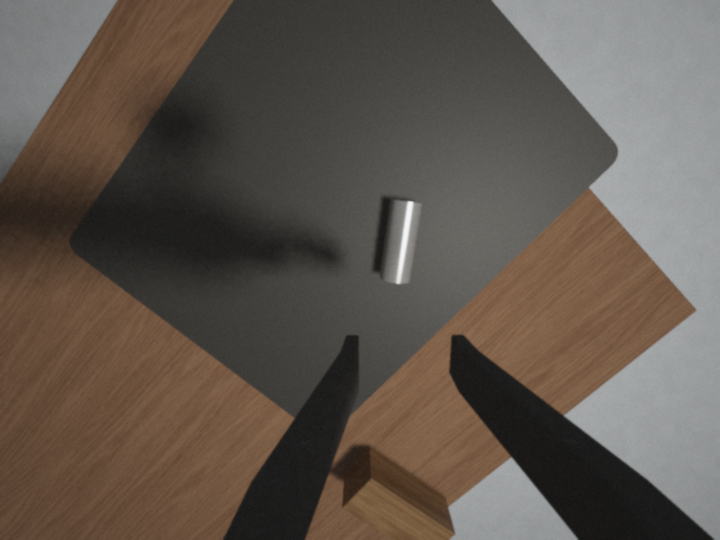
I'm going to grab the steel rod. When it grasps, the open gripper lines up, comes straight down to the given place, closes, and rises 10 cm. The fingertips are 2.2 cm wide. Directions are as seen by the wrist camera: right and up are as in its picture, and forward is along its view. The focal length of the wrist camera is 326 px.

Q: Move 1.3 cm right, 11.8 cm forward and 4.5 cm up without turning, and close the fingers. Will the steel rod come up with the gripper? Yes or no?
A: No
